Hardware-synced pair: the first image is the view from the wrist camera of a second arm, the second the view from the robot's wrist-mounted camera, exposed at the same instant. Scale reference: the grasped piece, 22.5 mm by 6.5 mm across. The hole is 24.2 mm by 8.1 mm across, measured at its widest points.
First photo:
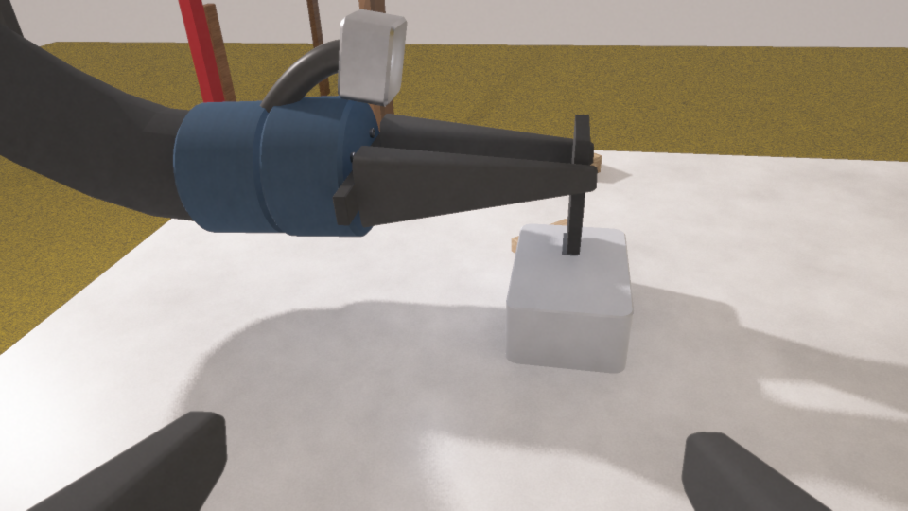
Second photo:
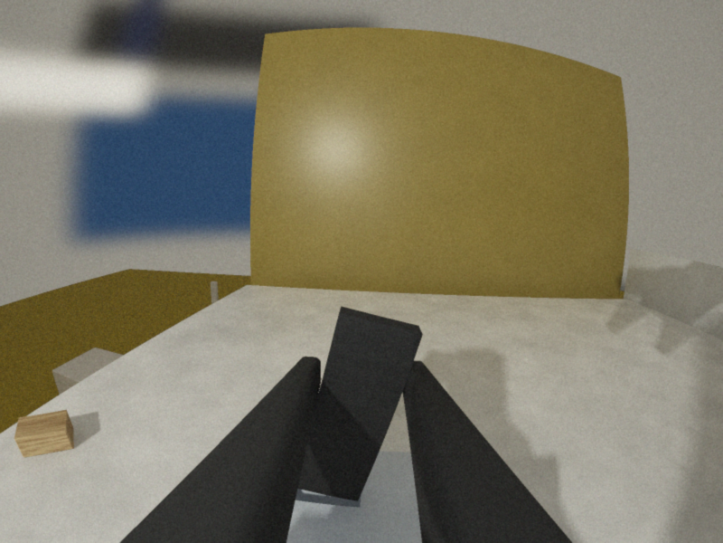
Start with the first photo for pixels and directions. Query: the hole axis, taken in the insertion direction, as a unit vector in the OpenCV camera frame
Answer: [0.03, 0.86, 0.51]
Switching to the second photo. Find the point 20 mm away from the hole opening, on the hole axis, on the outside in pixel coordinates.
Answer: (325, 458)
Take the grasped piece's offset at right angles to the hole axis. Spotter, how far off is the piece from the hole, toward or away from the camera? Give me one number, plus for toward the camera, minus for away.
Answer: -1 mm
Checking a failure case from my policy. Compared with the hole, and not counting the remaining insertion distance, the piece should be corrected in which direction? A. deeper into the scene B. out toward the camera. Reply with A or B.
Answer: B
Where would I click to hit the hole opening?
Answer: (327, 496)
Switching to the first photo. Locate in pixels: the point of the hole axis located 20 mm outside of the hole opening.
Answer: (572, 210)
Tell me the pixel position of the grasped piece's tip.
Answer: (573, 240)
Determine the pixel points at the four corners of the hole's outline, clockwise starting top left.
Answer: (563, 232), (578, 233), (577, 256), (561, 255)
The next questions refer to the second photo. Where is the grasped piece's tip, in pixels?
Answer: (327, 489)
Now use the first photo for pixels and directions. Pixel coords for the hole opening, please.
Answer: (570, 244)
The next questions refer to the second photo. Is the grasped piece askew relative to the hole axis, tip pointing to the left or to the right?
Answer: left
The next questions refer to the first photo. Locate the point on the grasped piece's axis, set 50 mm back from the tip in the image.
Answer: (579, 161)
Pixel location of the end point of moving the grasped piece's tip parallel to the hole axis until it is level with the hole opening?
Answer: (572, 244)
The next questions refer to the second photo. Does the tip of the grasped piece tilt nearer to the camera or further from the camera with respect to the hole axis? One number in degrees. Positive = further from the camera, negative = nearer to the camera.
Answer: 2
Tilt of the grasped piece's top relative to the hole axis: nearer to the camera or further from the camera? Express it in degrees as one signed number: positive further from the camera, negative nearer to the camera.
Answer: -2
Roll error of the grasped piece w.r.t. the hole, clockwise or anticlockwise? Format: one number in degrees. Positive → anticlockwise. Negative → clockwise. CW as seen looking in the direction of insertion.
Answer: 2
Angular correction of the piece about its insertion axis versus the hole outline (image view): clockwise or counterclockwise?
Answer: clockwise
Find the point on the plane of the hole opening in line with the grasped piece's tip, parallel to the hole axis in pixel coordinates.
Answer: (327, 493)
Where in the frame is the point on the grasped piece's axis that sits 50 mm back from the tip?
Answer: (363, 378)
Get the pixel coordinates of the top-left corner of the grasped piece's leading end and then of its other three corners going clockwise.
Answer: (298, 475), (358, 488), (357, 501), (295, 488)
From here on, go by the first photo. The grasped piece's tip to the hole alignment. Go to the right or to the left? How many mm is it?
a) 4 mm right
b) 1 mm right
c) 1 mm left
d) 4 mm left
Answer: c
